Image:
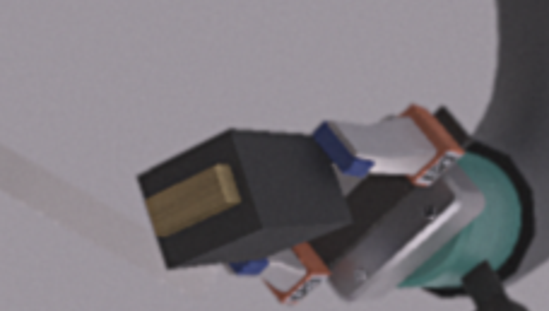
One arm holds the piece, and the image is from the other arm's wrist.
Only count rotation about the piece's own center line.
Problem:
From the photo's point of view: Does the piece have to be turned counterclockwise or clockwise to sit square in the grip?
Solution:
counterclockwise
